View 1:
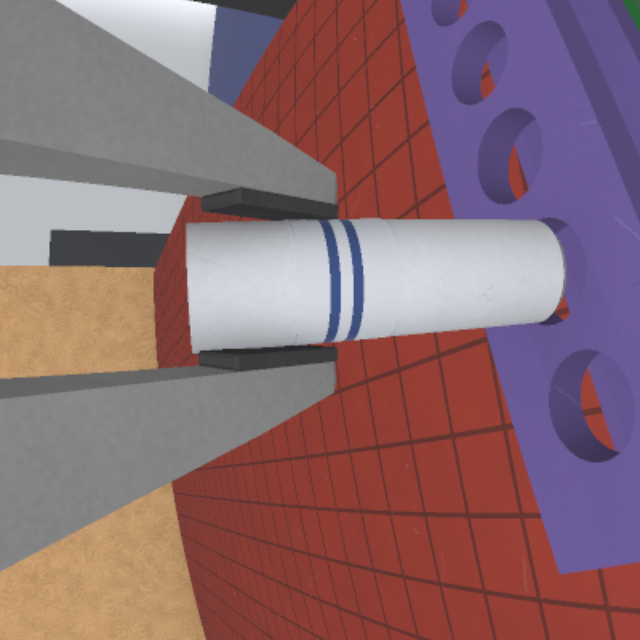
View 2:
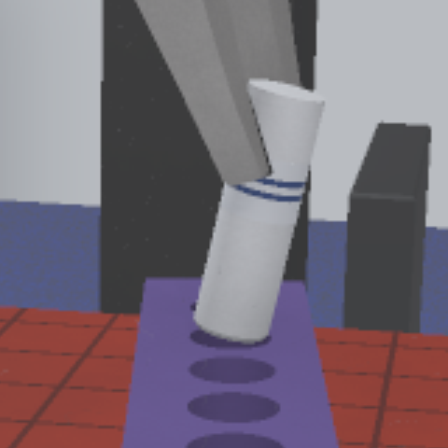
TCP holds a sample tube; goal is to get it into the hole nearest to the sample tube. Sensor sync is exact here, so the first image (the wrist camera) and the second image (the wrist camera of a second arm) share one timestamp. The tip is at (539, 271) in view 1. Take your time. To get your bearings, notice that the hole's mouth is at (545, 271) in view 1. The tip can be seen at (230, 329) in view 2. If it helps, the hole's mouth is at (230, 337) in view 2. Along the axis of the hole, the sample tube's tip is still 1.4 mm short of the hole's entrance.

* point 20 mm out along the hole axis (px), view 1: (430, 266)
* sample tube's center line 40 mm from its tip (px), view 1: (250, 284)
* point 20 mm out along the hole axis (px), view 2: (233, 235)
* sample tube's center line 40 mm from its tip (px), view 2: (278, 129)
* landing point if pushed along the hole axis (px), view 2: (229, 337)
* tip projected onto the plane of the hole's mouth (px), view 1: (546, 271)
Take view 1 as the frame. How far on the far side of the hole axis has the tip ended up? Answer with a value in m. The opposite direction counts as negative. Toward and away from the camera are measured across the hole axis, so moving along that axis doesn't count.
-0.0002
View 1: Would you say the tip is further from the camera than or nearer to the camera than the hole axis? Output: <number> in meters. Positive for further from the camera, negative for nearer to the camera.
-0.0002
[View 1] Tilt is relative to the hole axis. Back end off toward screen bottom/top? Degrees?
Toward screen bottom, 4.2°
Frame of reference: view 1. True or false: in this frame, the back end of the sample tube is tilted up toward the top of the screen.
False
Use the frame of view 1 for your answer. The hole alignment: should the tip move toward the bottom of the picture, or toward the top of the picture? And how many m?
0.0000 m
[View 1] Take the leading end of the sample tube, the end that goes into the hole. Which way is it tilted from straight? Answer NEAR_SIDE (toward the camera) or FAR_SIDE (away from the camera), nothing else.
NEAR_SIDE
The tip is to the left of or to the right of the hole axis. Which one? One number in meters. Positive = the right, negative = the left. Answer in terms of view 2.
-0.0002
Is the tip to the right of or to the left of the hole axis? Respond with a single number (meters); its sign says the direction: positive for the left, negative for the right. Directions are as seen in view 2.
0.0002
